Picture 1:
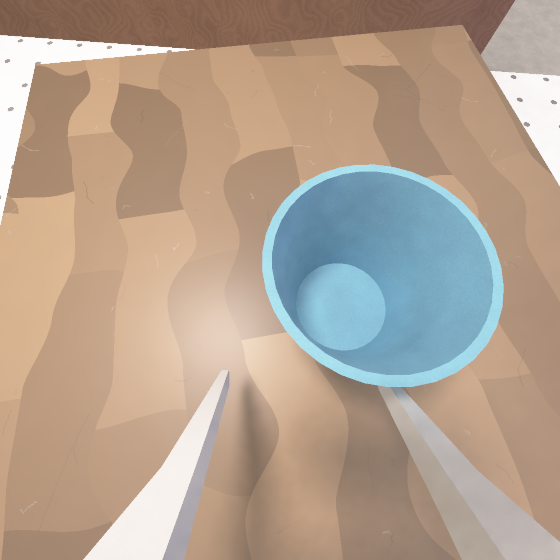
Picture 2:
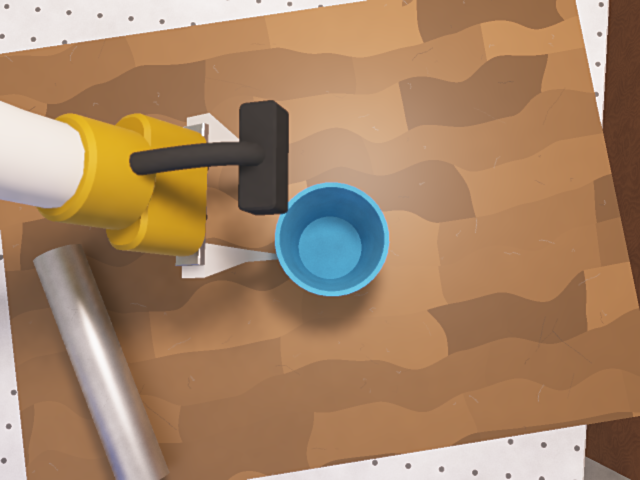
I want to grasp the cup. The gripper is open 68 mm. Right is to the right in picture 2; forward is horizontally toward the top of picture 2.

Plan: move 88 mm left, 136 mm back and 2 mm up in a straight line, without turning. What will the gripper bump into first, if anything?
Nothing
